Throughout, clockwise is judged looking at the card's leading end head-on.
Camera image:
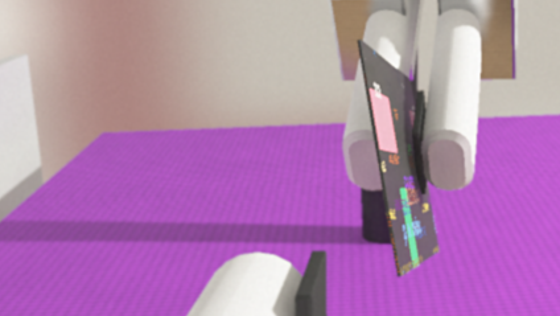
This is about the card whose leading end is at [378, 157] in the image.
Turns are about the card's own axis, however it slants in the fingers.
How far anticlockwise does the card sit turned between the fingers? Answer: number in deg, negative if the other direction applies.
10

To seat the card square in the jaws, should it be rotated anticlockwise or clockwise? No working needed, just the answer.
Clockwise
